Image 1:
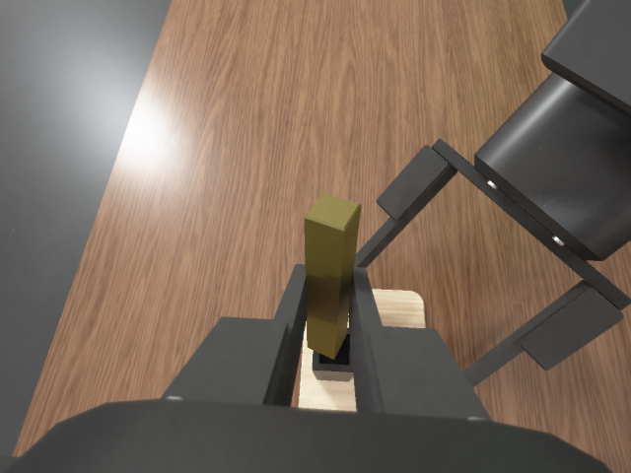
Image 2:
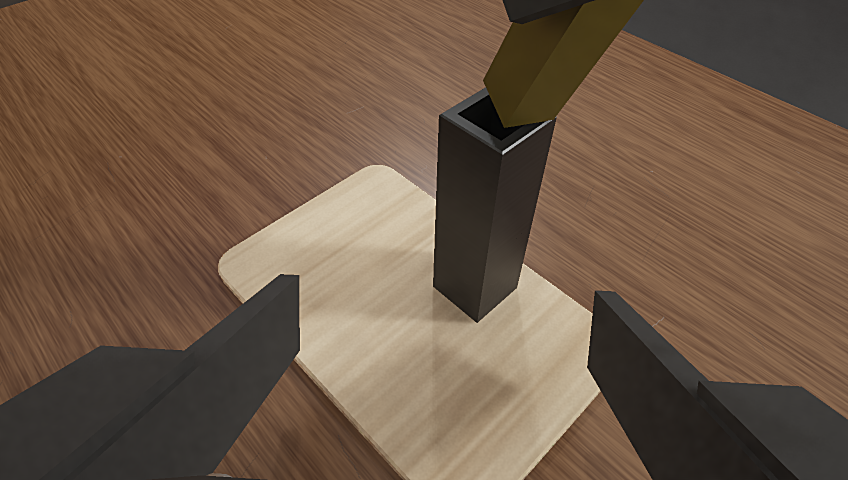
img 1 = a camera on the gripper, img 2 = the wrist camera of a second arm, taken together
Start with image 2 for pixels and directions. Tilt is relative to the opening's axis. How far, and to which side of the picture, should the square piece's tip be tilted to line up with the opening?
16° to the right

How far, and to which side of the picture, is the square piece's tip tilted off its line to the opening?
16° to the left

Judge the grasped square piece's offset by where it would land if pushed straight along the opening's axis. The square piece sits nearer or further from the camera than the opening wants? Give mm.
Further, 1.7 mm.

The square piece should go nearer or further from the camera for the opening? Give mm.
Nearer, 1.7 mm.

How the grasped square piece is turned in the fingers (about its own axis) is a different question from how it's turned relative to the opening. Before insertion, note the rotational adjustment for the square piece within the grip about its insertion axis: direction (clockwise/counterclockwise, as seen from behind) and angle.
Counterclockwise, 22°

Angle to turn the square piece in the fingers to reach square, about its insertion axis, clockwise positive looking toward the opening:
-22°

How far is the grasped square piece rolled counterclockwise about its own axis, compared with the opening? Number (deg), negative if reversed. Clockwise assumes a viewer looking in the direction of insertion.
-22

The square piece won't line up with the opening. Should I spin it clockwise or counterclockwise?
Spin it 22° counterclockwise.

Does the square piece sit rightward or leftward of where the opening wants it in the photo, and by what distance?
Rightward, 3.9 mm

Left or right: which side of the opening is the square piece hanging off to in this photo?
right

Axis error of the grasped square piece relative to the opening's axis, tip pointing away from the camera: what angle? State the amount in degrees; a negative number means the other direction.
+13

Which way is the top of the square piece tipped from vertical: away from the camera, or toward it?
toward
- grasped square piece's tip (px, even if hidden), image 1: (326, 341)
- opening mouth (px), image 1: (334, 348)
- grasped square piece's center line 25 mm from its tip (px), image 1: (328, 309)
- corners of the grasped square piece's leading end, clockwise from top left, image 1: (320, 326), (344, 336), (333, 358), (308, 347)
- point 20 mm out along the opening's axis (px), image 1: (335, 341)
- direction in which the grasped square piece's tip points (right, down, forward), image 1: [0.00, 0.71, 0.71]
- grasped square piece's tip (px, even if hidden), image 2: (517, 101)
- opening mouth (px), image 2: (498, 114)
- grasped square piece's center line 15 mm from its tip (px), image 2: (546, 55)
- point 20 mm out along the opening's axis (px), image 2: (508, 32)
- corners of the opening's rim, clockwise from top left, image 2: (456, 113), (495, 90), (539, 115), (501, 140)
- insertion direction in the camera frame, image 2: [-0.01, 0.65, 0.76]
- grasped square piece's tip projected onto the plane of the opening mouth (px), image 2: (515, 112)
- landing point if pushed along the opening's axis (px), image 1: (326, 342)
